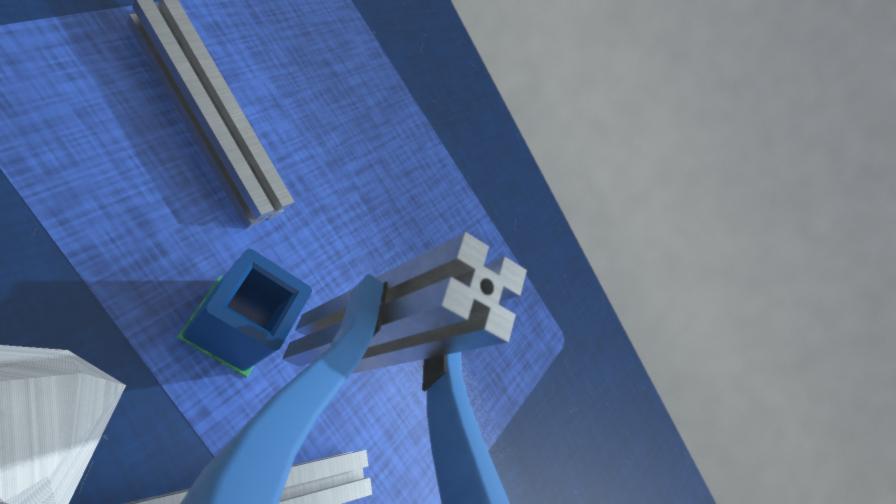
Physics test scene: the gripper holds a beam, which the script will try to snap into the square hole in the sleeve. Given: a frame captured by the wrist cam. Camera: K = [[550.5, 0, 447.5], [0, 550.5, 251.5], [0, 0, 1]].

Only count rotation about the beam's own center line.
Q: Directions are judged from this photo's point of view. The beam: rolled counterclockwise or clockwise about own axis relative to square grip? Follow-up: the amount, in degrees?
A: 6 degrees counterclockwise
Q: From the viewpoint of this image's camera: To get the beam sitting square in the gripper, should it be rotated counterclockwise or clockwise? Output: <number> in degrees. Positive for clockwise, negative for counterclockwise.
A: 6
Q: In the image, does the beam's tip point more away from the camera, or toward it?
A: away
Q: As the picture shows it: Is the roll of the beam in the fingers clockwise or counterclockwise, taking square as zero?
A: counterclockwise
